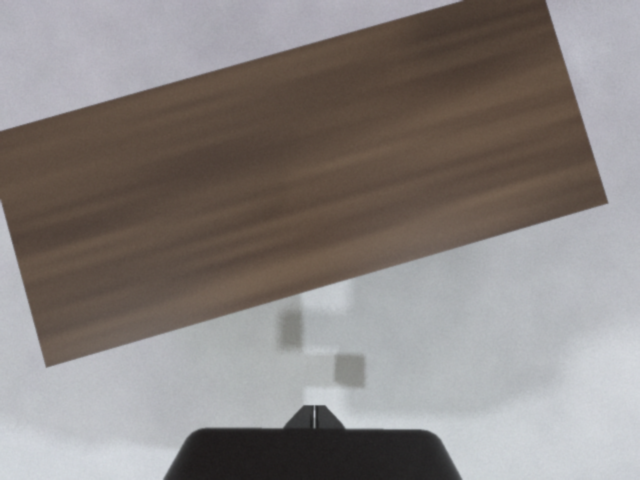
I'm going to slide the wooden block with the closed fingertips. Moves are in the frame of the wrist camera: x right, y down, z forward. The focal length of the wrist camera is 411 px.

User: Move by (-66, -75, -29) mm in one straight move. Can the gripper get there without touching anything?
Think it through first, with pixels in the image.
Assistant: Path of the gripper's tip: (314, 418) to (70, 188)
Height above the table: 26 mm to 57 mm
After 39 mm, a finger hits the wooden block at (170, 331).
Answer: No
